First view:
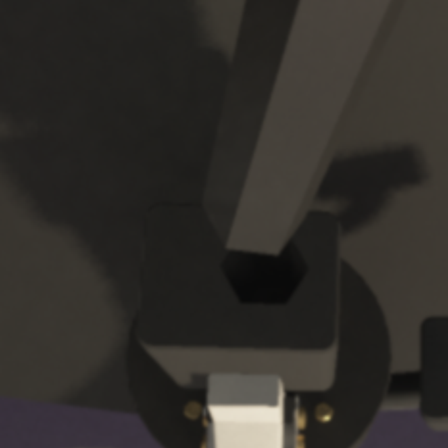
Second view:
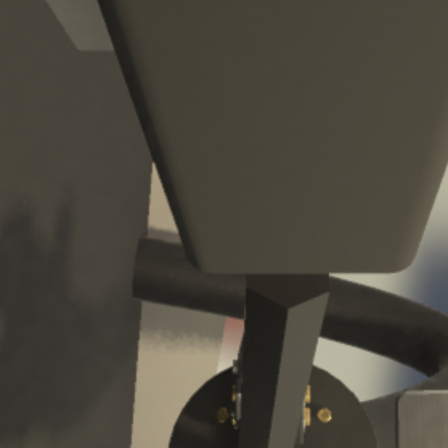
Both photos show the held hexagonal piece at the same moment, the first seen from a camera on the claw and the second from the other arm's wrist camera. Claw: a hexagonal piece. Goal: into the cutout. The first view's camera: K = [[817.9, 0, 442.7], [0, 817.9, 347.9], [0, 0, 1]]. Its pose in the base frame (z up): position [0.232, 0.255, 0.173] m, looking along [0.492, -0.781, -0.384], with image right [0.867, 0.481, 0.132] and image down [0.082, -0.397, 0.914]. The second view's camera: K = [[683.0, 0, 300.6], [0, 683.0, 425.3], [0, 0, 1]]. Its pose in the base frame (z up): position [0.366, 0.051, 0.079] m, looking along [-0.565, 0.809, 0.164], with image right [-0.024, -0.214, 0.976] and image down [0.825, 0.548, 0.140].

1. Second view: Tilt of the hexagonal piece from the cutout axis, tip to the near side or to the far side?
far side
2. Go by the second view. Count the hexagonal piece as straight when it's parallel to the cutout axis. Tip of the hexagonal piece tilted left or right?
Right
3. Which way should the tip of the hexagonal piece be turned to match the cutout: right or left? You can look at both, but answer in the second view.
Left
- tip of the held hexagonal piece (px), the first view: (253, 211)
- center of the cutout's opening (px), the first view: (264, 267)
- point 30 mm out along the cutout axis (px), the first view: (254, 213)
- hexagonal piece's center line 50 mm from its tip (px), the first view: (318, 21)
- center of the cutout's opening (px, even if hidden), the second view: (284, 173)
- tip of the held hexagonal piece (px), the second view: (288, 270)
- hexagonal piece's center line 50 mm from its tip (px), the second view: (271, 397)
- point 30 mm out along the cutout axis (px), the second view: (288, 268)
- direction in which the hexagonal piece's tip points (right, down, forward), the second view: [0.10, -0.43, -0.90]
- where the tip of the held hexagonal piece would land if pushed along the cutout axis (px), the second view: (284, 173)
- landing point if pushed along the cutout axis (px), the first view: (264, 267)
